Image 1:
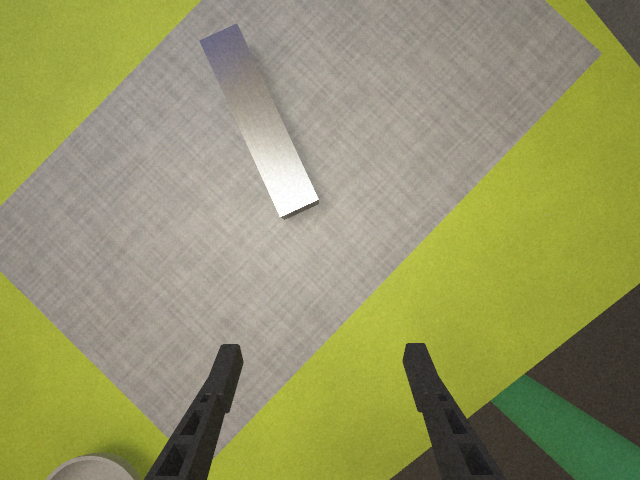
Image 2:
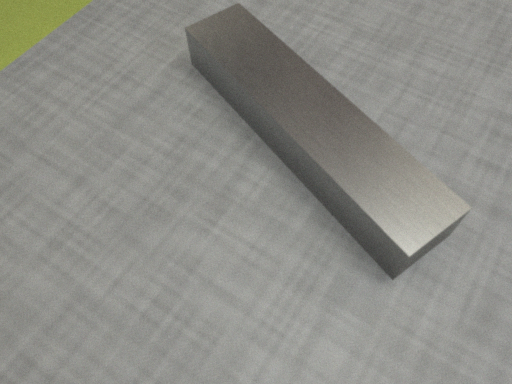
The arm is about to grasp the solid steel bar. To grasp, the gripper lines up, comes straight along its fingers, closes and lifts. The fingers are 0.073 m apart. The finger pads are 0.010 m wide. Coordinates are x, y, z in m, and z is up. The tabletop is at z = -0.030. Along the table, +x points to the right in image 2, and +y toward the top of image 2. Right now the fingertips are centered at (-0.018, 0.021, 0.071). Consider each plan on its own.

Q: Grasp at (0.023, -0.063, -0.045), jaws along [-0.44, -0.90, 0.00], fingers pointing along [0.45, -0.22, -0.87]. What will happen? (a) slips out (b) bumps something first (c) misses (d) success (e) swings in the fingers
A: b

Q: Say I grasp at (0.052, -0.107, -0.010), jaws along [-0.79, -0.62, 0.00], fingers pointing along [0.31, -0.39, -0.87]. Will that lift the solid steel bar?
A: Yes.

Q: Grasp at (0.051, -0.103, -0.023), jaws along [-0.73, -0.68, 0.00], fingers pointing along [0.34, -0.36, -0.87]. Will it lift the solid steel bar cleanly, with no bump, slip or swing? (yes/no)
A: yes

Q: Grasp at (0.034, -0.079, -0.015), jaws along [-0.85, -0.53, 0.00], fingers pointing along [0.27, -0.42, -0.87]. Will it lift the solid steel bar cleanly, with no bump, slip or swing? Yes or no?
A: No

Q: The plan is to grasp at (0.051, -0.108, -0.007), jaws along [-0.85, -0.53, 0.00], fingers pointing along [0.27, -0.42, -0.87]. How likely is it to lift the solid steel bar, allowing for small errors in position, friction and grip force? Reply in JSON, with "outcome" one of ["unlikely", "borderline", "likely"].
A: {"outcome": "borderline"}

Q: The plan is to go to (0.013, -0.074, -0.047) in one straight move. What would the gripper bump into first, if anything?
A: The table
